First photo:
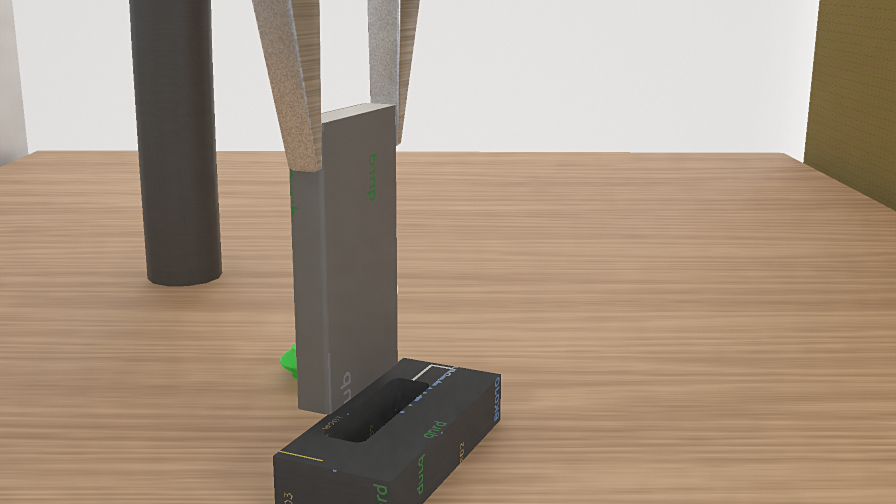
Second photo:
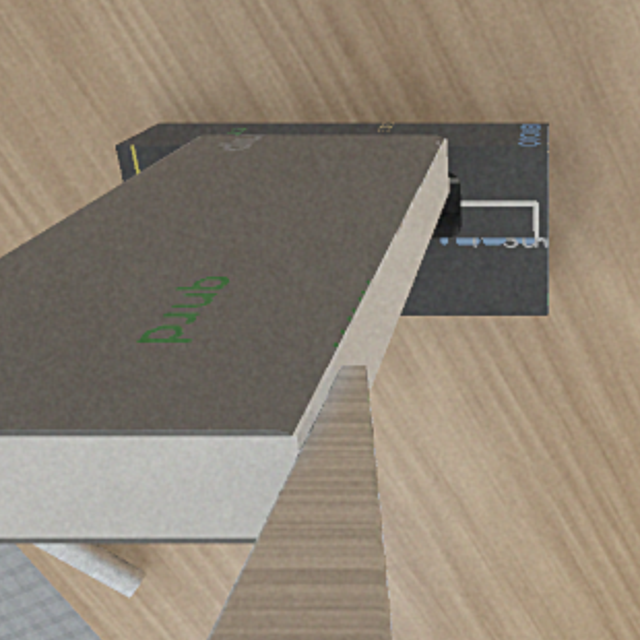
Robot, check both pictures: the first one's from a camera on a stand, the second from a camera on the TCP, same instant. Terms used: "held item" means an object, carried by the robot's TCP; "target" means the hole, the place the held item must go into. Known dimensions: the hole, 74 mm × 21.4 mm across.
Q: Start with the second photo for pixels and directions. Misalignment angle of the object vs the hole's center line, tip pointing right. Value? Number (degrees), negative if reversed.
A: 0

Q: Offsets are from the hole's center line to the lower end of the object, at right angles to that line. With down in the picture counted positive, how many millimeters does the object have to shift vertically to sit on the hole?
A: 15 mm
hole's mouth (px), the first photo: (379, 407)
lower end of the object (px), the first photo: (350, 384)
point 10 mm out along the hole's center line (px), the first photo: (379, 388)
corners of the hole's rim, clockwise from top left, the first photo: (319, 435), (394, 376), (432, 383), (362, 444)
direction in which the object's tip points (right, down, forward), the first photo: [0.00, 0.96, 0.27]
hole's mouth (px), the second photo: (337, 205)
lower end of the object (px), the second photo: (323, 165)
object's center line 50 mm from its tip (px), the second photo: (257, 234)
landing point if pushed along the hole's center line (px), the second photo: (332, 155)
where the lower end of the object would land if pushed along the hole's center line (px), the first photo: (351, 402)
